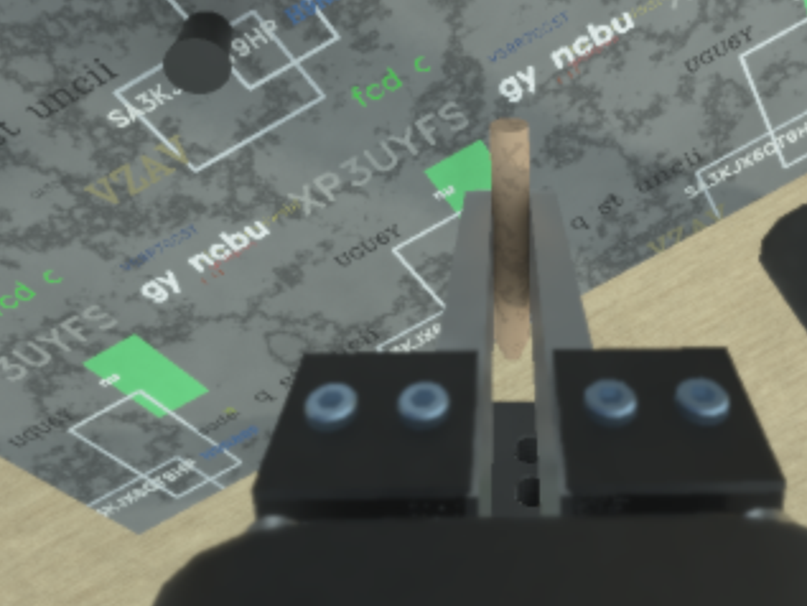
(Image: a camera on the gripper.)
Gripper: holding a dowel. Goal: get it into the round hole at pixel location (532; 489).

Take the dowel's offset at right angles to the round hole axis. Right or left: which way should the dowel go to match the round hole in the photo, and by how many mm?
Right, 4 mm
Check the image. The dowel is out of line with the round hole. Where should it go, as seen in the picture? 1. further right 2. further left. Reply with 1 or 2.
1
